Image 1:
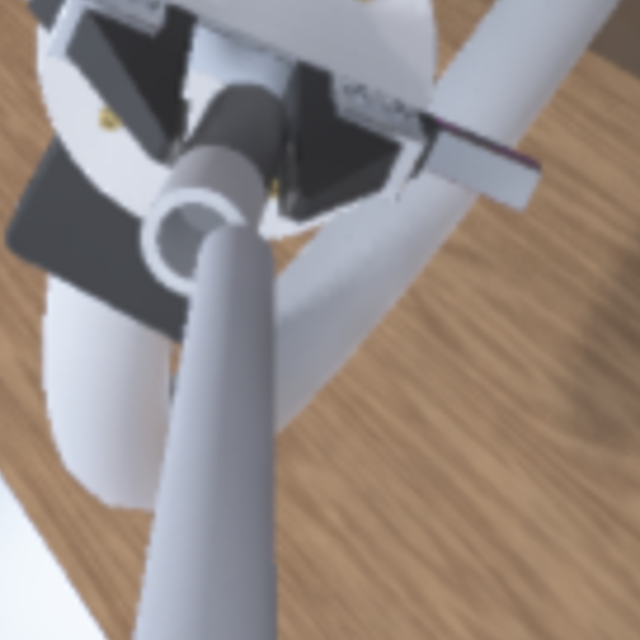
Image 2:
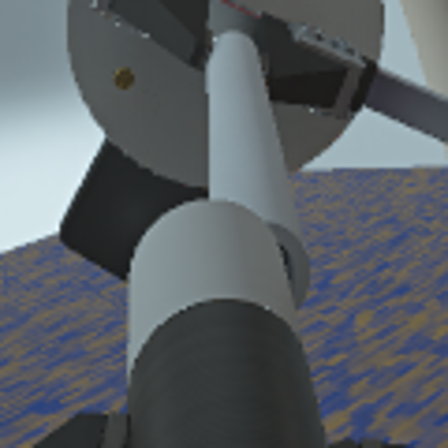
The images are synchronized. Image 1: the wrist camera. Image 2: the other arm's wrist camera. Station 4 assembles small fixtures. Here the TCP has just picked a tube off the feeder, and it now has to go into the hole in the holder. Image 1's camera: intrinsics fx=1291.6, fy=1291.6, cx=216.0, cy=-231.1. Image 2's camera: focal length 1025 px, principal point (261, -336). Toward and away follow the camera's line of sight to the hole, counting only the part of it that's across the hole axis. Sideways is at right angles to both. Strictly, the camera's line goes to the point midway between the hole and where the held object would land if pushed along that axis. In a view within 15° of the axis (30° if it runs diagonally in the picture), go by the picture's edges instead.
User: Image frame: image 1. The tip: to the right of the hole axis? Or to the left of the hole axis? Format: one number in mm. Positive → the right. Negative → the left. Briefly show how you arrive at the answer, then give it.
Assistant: Tip at (236, 262), hole at (195, 242)
Gap along the axis ≈ 3.9 mm
Pushed straight in, it lands at (240, 249)
Its miss has a component of 45.2 px to the right
Scale that way ≈ 7.56 px/mm
Offset = 45.2 / 7.56 = 6.0 mm
Final answer: 6.0

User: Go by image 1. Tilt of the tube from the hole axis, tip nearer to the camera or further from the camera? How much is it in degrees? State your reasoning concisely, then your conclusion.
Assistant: Tip at (236, 262)
50 mm back along its center line: (221, 450)
If it were straight, that would be at (153, 502)
The difference has a component of 71.2 px nearer to the camera
At about 10.1 px/mm, that's 71.2 / 10.1 = 7.0 mm
Its rear end leans asin(7.0 / 50) = 8° that way, so its tip points further from the camera
Final answer: further, 8°

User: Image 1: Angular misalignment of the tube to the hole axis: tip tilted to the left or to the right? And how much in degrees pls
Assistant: left, 5°
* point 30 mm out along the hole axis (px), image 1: (145, 357)
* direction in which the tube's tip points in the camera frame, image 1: [0.04, 0.04, 1.00]
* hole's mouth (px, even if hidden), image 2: (207, 276)
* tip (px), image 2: (261, 274)
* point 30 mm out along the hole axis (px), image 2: (191, 137)
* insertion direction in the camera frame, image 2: [0.12, -0.01, -0.99]
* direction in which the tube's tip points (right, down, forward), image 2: [0.06, -0.16, -0.99]
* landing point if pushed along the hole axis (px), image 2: (265, 298)

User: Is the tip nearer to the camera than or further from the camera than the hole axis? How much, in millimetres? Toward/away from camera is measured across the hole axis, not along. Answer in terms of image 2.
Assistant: further, 3.3 mm

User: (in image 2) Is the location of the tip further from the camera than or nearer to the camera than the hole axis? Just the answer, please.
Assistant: further

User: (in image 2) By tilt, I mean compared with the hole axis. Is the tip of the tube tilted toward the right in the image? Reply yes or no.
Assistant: no

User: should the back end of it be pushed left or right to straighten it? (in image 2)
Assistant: left
